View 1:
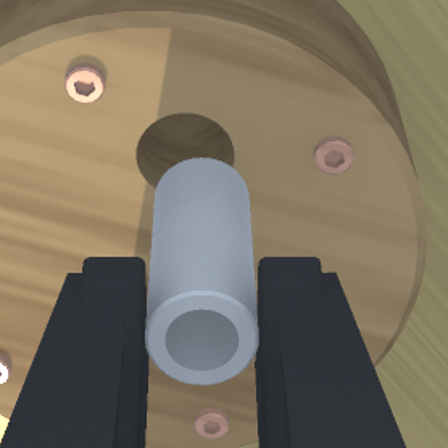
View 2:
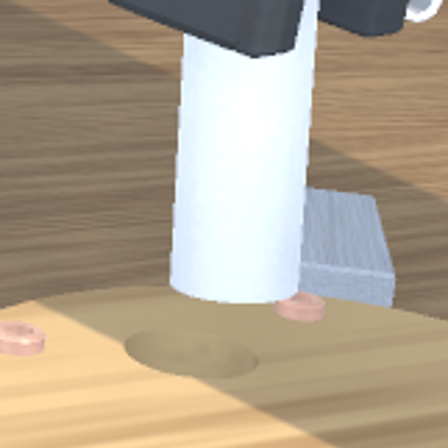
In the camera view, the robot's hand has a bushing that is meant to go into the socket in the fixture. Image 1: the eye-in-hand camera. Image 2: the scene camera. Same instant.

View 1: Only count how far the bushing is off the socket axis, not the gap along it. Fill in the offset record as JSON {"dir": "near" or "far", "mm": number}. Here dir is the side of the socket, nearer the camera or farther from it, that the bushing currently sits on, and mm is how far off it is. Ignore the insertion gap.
{"dir": "far", "mm": 2.2}
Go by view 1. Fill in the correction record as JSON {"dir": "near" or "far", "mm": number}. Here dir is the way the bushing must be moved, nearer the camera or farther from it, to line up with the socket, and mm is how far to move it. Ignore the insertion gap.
{"dir": "near", "mm": 2.2}
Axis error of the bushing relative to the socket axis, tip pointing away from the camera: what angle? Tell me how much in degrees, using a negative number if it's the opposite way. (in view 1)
+5
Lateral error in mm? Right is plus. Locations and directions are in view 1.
2.1 mm
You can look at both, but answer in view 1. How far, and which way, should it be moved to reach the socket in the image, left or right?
2.1 mm left
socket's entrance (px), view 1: (185, 156)
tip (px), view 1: (201, 200)
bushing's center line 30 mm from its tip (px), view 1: (201, 336)
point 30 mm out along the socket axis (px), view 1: (182, 299)
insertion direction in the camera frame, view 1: [0.01, -0.54, 0.84]
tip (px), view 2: (233, 285)
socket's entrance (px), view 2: (191, 353)
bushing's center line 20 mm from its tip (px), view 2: (247, 69)
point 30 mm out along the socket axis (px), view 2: (235, 35)
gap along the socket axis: 6.9 mm
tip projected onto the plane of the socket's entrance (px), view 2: (223, 355)
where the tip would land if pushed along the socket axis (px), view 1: (201, 170)
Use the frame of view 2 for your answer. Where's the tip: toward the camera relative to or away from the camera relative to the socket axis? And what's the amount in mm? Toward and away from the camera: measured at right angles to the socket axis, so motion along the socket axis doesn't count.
away, 0.6 mm
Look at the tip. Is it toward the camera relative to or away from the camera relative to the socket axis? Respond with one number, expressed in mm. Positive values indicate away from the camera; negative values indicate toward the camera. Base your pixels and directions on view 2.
+0.6
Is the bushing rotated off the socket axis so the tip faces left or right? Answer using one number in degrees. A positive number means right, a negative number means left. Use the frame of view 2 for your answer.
+4
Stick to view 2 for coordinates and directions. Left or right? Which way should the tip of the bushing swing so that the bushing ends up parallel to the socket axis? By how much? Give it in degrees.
left, 4°
